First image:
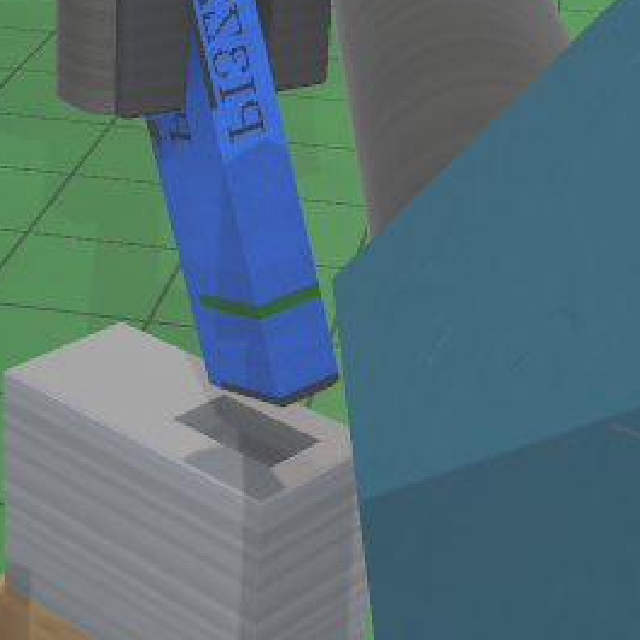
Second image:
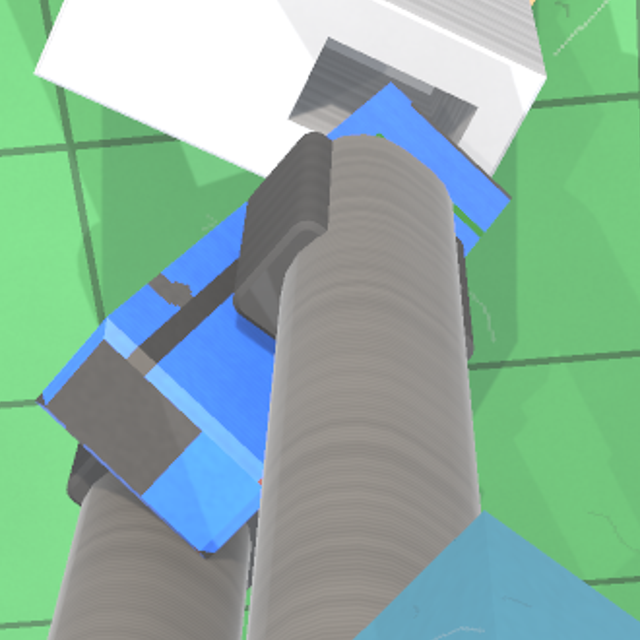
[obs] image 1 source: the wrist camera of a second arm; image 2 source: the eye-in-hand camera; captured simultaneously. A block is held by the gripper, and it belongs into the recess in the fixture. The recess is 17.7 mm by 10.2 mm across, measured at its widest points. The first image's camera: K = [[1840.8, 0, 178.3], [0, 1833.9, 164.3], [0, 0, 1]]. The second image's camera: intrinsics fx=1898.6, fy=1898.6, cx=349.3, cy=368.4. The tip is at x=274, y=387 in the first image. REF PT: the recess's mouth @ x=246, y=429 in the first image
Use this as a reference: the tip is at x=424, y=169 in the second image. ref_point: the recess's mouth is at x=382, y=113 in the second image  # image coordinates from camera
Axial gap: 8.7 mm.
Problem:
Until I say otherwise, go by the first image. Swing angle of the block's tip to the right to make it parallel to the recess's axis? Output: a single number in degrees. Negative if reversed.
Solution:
-15.2

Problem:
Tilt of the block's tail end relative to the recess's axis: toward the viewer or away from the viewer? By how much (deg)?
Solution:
9.0 degrees away

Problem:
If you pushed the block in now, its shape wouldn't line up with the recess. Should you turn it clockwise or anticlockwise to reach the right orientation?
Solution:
Turn it anticlockwise.

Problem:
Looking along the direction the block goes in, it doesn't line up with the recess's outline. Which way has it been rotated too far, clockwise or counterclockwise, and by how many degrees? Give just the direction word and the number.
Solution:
clockwise 13.7

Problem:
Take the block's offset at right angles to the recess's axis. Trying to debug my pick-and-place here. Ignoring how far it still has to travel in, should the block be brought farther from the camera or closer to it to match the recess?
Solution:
Farther

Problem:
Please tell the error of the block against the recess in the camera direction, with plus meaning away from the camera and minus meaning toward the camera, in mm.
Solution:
-3.9 mm

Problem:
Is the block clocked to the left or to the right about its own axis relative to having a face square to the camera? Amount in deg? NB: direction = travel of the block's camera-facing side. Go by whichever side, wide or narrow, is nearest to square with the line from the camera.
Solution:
29.9 degrees right

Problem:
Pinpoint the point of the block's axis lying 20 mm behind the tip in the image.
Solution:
x=241, y=243

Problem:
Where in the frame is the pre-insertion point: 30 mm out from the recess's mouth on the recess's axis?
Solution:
x=255, y=225

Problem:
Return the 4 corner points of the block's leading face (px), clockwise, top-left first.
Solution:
x=219, y=388, x=266, y=368, x=332, y=386, x=283, y=407

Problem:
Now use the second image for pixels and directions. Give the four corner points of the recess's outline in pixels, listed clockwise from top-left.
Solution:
x=328, y=36, x=478, y=107, x=435, y=186, x=287, y=119

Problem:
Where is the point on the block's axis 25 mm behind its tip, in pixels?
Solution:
x=350, y=245

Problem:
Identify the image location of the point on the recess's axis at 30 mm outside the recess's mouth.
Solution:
x=381, y=225

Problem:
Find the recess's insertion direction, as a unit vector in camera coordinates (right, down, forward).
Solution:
[0.02, -0.47, 0.88]

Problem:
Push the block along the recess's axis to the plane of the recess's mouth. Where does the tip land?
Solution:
x=423, y=138

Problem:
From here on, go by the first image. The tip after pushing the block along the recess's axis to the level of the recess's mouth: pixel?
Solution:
x=271, y=445
